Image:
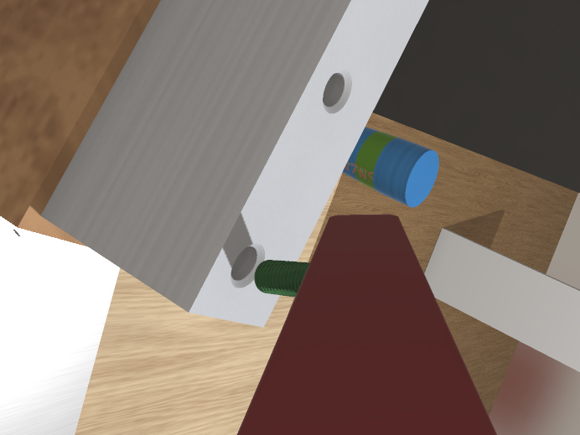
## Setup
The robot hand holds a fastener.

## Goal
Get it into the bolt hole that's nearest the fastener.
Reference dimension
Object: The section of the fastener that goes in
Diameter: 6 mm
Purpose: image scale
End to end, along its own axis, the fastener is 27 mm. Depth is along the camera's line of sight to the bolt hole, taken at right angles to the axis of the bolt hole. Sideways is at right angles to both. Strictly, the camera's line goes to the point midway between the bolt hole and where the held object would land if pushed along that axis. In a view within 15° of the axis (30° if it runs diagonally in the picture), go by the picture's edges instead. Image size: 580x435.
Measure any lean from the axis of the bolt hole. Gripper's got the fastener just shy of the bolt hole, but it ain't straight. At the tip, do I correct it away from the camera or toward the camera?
Toward
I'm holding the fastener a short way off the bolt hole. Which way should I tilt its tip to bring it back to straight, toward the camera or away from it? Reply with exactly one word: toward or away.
toward
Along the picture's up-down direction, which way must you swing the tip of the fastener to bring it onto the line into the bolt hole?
Upward
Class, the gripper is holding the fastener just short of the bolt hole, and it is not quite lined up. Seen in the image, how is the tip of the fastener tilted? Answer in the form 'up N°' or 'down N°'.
down 14.3°
